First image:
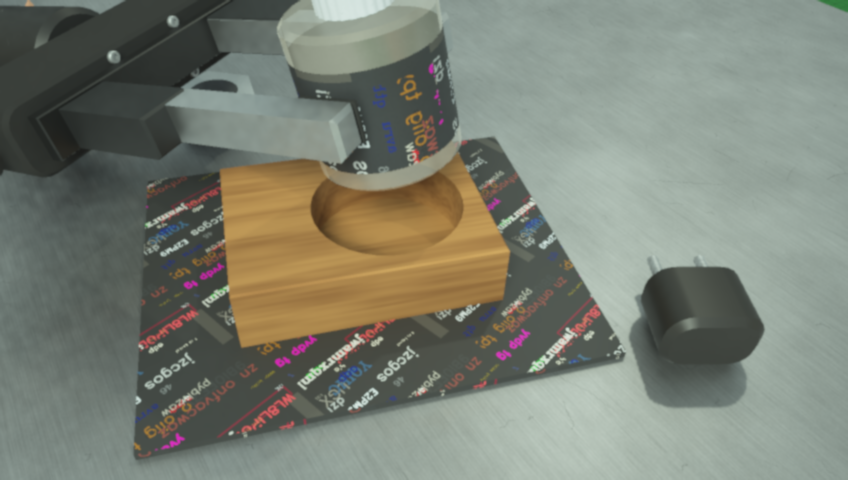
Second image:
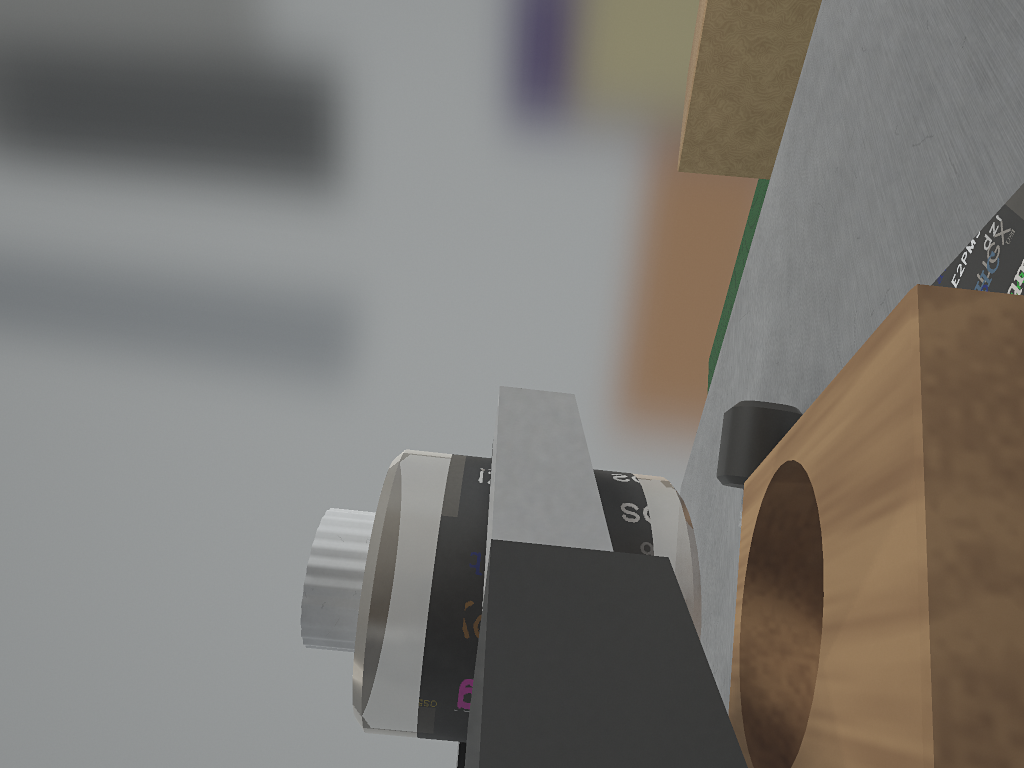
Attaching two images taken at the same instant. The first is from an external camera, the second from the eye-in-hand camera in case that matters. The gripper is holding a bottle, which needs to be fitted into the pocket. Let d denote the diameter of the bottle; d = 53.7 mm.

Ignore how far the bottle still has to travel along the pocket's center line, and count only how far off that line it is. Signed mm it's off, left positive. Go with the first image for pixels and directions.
-2.0 mm
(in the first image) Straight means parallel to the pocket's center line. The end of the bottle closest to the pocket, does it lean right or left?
It leans right.
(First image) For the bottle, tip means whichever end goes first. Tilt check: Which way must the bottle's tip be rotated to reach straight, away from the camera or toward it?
The tip must be rotated 4° away from the camera.
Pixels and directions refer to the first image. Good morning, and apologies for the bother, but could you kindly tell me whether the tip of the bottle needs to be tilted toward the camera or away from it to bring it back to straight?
Away
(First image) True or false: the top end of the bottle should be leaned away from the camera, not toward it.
False
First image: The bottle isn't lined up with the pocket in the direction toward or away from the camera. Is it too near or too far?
Too far
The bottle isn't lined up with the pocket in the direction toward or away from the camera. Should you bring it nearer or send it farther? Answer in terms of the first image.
Nearer
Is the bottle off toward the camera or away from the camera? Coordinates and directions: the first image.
away from the camera
